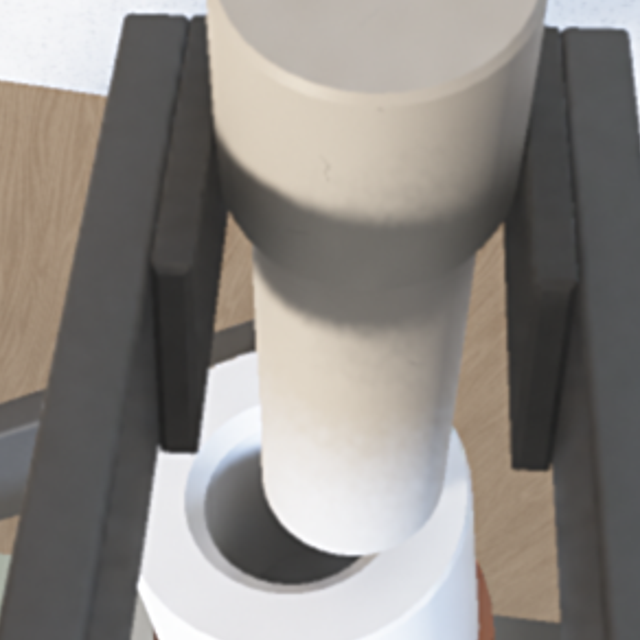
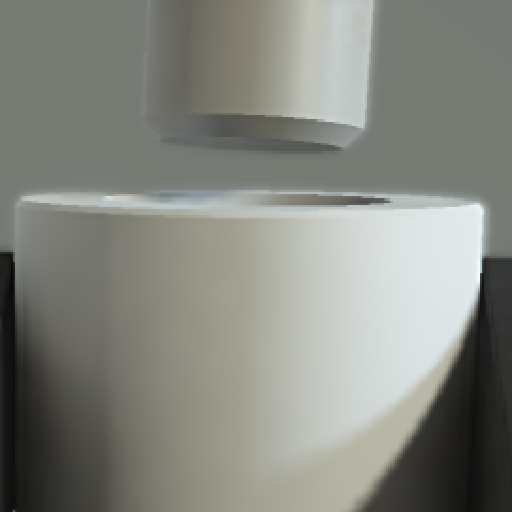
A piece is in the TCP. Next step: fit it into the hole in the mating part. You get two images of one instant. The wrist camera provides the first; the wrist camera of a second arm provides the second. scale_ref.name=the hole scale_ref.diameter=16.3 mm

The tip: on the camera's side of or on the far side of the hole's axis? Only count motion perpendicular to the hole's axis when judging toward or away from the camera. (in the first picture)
Camera's side
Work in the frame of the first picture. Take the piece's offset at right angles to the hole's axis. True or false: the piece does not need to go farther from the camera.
False
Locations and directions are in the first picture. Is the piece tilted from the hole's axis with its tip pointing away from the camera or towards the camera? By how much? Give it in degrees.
4° away
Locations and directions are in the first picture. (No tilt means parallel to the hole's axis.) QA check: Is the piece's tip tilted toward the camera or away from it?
The tip is tilted 4° away from the camera.
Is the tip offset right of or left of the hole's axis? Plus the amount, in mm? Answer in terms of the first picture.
5.4 mm right
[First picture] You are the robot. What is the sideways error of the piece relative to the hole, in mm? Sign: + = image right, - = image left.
+5.4 mm
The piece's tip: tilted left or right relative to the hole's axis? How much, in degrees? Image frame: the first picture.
5° left
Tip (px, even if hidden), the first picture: (353, 477)
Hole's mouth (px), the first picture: (292, 494)
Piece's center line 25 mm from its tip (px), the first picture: (359, 336)
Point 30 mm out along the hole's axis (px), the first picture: (253, 311)
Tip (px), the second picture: (250, 145)
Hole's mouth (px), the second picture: (247, 199)
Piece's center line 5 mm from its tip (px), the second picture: (255, 71)
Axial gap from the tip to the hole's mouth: 3.5 mm
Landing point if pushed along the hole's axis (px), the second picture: (249, 195)
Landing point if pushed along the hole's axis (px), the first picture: (356, 496)
